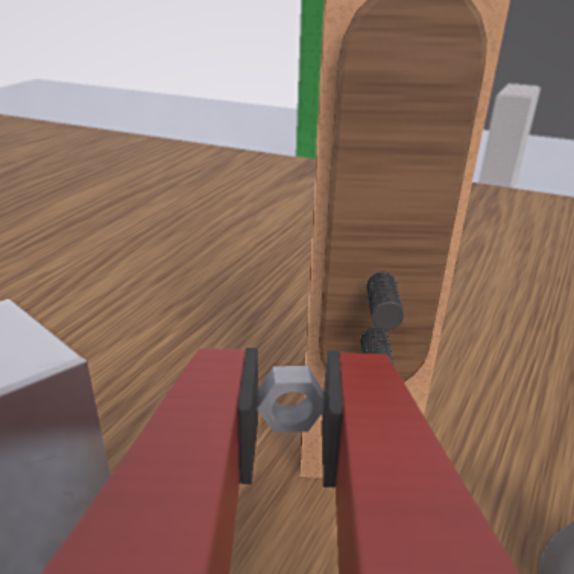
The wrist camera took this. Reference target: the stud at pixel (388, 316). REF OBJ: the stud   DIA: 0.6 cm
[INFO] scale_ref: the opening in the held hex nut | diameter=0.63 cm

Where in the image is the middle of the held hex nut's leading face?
(289, 390)

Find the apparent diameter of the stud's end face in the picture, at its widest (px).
33 px

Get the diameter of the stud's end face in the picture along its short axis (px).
28 px

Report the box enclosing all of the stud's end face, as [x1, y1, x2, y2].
[372, 302, 404, 330]

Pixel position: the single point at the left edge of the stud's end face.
(371, 318)

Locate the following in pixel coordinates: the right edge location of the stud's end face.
(404, 315)

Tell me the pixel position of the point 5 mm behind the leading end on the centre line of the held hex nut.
(292, 407)

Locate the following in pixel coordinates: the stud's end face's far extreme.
(388, 330)

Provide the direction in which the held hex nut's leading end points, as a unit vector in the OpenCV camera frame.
[-0.05, -0.60, 0.80]

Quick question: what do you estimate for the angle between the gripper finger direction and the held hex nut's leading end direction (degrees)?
6.4 degrees

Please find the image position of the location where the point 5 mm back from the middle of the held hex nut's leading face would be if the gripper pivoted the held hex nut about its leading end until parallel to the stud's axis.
(288, 408)

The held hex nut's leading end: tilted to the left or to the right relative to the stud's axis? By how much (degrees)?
left, 6.4 degrees

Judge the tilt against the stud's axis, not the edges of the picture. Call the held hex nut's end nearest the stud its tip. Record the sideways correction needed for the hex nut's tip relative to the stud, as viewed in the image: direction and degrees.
Right, 6.4°

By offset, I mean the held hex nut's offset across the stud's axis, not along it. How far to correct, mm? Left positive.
-18 mm

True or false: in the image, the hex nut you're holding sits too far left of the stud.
True

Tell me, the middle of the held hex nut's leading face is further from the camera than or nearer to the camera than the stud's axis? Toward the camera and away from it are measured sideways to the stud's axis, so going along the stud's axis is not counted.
further
